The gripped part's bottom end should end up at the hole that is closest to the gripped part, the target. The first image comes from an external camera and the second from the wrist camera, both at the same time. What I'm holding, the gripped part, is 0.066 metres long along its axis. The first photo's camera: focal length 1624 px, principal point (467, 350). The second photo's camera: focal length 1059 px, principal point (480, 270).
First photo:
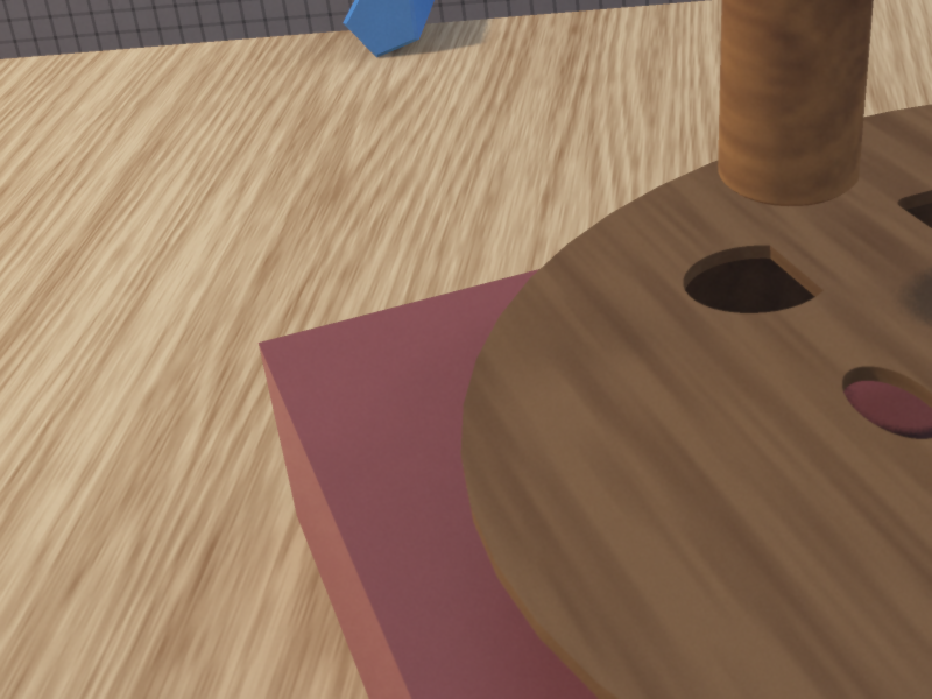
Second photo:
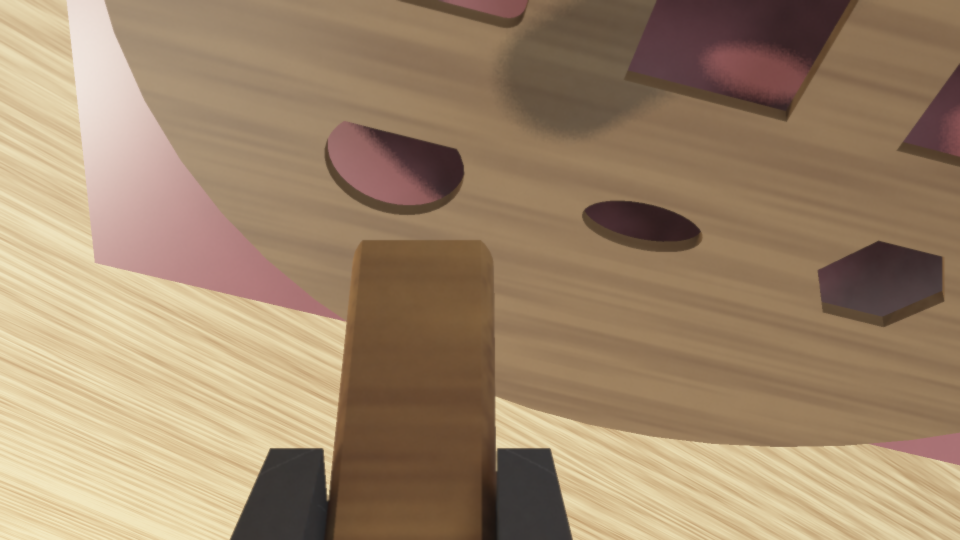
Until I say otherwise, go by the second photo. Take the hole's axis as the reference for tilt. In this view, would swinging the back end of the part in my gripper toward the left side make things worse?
No
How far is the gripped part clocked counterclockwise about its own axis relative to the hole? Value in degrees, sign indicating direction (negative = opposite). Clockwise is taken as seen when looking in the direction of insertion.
12
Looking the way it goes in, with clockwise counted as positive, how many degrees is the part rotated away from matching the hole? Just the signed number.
-12
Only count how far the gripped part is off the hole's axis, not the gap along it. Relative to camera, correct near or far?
Far
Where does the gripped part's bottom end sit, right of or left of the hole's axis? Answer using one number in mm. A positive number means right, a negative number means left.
7.6
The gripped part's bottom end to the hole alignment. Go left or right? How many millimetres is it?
left, 7.6 mm
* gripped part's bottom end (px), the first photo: (788, 172)
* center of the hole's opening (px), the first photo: (755, 278)
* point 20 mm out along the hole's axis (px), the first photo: (750, 157)
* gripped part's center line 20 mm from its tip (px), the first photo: (795, 43)
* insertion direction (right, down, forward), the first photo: [0.13, 0.86, 0.49]
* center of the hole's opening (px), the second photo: (394, 165)
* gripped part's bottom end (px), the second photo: (423, 263)
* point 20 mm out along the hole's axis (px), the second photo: (369, 261)
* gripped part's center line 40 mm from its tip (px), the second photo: (412, 520)
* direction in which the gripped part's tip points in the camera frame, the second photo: [0.00, -0.76, 0.65]
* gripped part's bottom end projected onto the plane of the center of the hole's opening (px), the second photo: (444, 167)
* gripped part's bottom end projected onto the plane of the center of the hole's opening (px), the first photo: (793, 294)
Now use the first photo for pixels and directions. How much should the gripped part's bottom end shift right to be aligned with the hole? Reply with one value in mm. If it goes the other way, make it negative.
-5.4
